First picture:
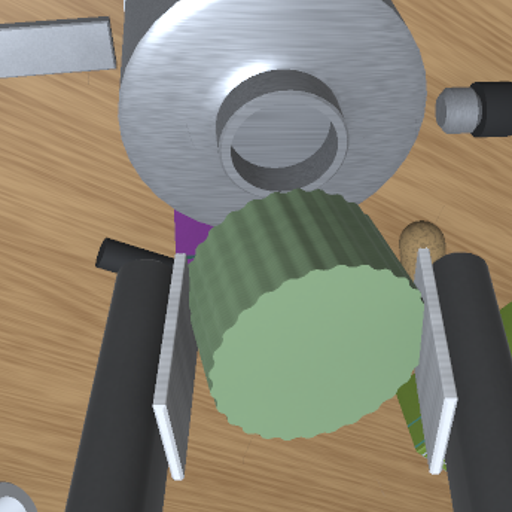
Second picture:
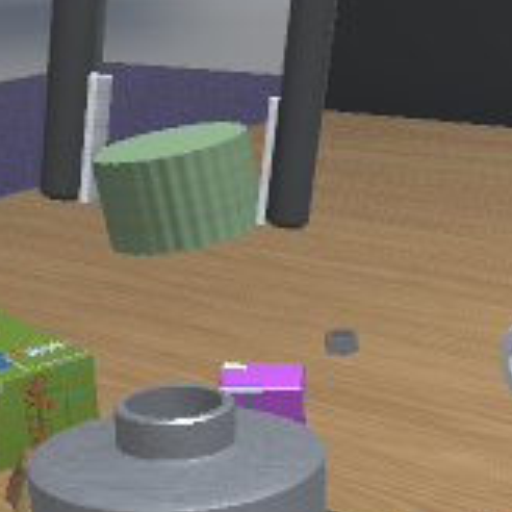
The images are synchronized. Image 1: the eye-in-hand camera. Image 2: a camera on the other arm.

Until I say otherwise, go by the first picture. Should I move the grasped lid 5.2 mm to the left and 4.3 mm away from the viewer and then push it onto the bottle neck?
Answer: Not yet. That move goes the wrong way. Tilt the grasped lid's back end 9° to the left and 3° away from the viewer, pivoting on its leading end. Shift the grasped lid 5.2 mm to the right and 4.3 mm away from the viewer. Then push it straight on.
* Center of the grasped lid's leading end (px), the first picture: [285, 275]
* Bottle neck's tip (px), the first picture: [284, 148]
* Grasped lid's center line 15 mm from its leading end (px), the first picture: [312, 332]
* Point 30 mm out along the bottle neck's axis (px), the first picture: [306, 237]
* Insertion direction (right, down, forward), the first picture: [-0.16, -0.60, 0.79]
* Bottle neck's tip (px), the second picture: [174, 401]
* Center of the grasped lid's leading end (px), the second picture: [187, 230]
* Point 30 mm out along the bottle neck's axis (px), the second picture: [167, 282]
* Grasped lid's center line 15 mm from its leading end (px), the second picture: [173, 167]
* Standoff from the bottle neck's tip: 43.1 mm
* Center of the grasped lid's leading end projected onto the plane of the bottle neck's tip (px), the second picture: [196, 405]
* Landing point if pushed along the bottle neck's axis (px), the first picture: [258, 138]
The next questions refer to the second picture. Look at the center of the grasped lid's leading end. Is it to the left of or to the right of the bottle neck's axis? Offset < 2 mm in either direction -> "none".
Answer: Right
